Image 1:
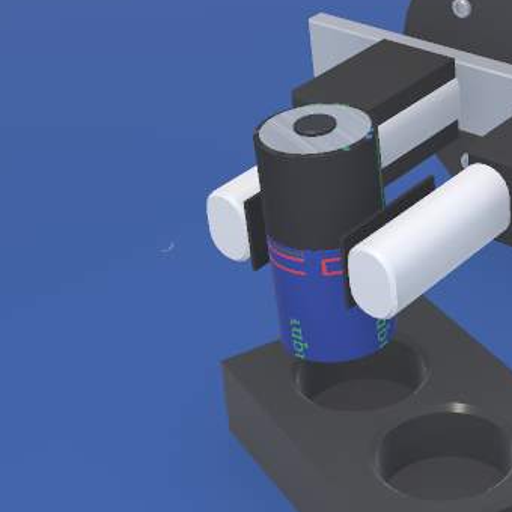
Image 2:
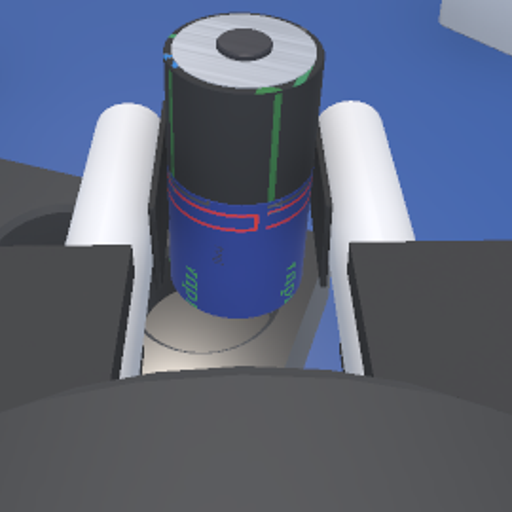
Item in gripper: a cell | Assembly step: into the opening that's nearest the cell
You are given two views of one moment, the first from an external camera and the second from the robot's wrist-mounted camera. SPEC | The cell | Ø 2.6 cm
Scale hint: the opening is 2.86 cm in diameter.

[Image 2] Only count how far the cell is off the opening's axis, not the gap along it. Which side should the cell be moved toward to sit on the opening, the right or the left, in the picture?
left
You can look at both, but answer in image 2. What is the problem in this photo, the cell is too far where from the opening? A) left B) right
B
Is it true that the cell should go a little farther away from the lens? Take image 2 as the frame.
Yes
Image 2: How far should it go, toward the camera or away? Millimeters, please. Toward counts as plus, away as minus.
-1.0 mm
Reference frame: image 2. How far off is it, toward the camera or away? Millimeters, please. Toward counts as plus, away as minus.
+1.0 mm
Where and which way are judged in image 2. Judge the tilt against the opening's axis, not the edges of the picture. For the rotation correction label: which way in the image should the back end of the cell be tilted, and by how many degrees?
Left, 2°
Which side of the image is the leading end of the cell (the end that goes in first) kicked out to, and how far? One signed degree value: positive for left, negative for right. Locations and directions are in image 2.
2°
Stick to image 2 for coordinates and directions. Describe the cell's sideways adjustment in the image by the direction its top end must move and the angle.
Left, 2°
